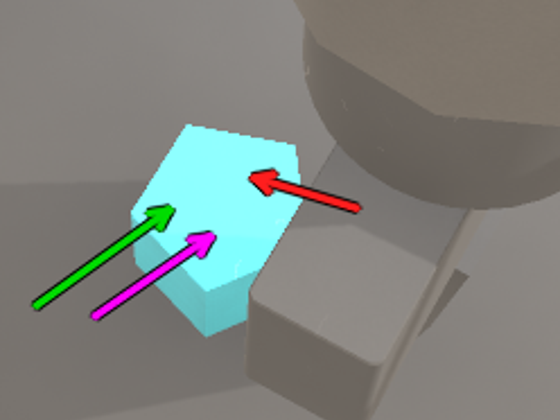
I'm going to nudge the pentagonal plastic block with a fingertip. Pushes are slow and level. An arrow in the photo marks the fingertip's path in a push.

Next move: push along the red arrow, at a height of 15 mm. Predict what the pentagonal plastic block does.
It slides, and turns counterclockwise by about 35° (seen from above).
